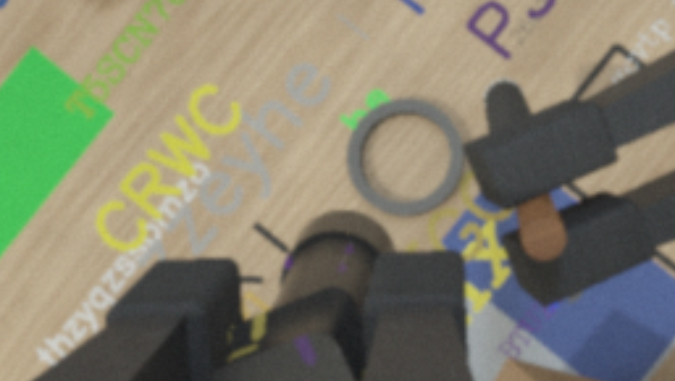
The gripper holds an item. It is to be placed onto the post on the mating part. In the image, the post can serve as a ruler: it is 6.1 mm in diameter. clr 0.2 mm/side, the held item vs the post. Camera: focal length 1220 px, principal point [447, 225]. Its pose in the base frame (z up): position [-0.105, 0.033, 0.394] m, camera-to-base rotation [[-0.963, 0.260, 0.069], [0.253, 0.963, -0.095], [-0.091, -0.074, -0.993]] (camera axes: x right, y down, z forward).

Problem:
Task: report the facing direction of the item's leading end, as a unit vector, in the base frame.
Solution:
[-0.02, -0.33, -0.94]
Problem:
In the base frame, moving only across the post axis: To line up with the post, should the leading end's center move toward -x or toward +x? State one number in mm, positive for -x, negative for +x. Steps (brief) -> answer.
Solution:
Move to the right ≈ 28.0 mm, along [-0.96, 0.26, -0.08]
Move toward the bottom of the picture ≈ -3.0 mm, along [0.27, 0.92, -0.29]
x: 28.0 × -0.96 + -3.0 × 0.27 = -27.7 mm
=> 27.7
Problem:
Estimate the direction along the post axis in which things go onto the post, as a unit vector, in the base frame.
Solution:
[0.00, -0.30, -0.95]
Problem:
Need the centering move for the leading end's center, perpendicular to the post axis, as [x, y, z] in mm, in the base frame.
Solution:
[-27.8, 4.4, -1.4]
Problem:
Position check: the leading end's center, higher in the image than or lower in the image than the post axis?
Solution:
Lower
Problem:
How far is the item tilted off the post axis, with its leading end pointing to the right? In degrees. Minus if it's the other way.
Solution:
1
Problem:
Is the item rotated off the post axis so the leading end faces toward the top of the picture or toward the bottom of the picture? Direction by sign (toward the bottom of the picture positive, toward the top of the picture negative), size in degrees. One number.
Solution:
-2
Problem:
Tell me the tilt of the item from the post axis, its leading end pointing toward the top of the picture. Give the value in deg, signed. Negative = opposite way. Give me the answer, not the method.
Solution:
2
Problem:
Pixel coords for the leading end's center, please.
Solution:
[344, 260]
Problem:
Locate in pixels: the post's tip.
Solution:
[544, 238]
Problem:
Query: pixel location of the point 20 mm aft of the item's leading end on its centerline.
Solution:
[328, 305]
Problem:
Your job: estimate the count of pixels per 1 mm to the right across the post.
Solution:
7.1
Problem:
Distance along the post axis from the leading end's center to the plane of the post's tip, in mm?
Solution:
Unclear when looking along the axis: about 0 to 8 mm. A side view would settle it.
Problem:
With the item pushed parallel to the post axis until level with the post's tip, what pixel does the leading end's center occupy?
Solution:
[345, 259]
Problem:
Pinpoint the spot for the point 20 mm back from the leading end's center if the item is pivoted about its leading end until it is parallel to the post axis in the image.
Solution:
[329, 299]
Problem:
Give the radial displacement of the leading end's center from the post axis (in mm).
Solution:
28.1
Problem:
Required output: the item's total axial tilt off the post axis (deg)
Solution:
2
